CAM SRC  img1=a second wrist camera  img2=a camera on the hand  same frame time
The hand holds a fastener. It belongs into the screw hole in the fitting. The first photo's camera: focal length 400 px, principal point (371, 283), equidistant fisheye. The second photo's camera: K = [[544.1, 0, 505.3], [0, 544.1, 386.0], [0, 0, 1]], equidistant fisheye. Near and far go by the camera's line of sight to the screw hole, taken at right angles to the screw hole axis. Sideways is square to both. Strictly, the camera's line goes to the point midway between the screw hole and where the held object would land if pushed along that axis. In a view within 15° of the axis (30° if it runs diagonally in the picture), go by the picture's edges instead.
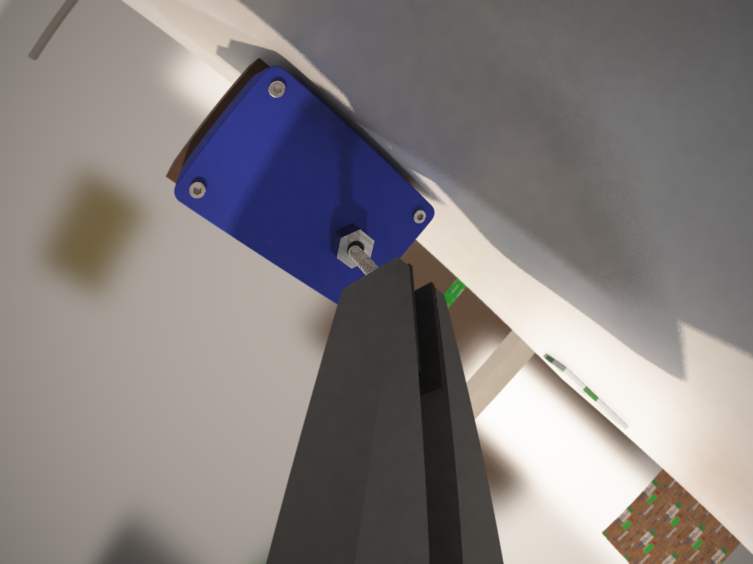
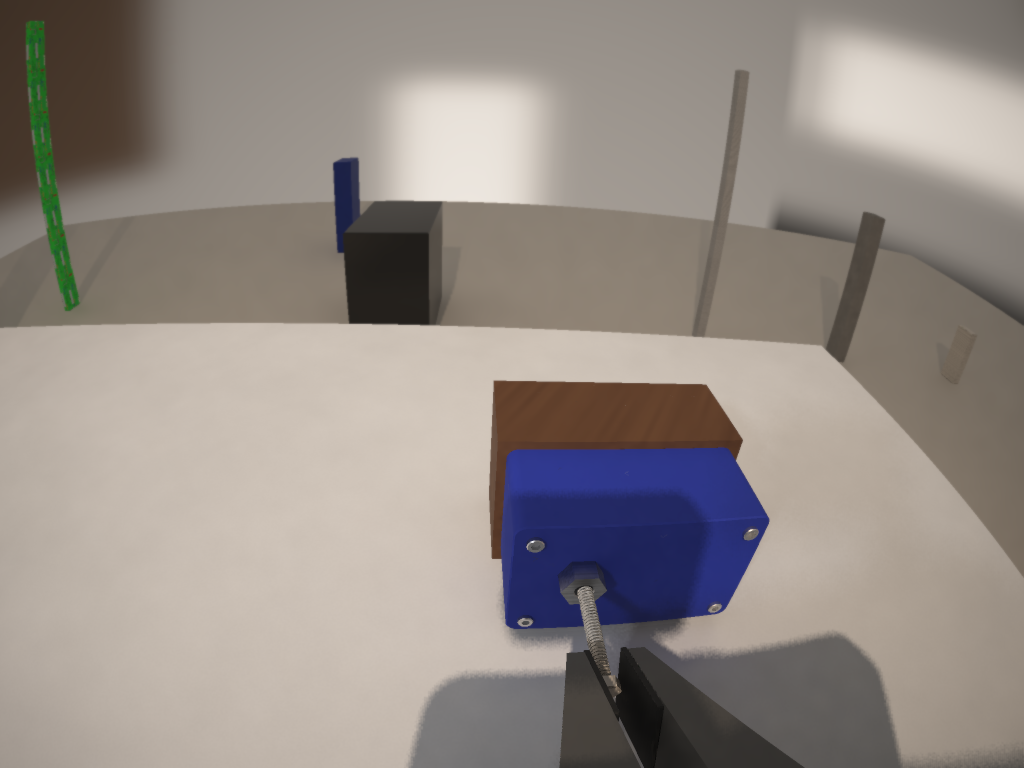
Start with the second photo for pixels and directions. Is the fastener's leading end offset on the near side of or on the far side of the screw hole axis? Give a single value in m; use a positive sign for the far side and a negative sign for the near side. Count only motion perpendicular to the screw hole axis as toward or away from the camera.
-0.001
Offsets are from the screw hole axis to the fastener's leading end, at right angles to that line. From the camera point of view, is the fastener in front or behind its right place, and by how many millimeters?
In front, 1 mm
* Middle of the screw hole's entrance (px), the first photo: (355, 249)
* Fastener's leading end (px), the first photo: (354, 251)
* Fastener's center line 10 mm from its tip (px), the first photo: (366, 265)
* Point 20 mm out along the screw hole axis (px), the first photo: (384, 278)
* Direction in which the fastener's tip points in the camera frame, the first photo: [-0.37, -0.44, 0.82]
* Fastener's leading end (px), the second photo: (584, 590)
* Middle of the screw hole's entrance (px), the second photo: (584, 591)
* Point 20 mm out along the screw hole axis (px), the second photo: (596, 657)
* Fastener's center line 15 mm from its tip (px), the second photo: (594, 638)
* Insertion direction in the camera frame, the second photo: [-0.05, -0.52, 0.86]
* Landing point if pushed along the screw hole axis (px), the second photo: (584, 590)
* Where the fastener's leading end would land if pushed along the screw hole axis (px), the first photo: (354, 251)
